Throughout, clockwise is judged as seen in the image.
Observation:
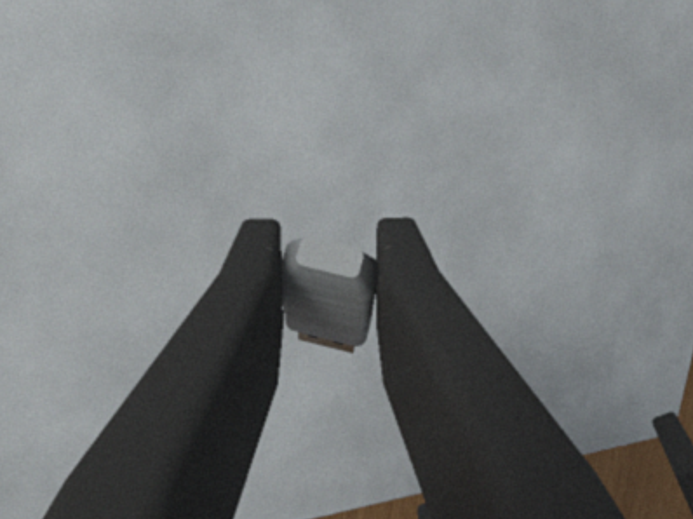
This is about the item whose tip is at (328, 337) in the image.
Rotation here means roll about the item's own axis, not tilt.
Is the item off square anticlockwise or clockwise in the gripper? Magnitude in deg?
clockwise, 15°
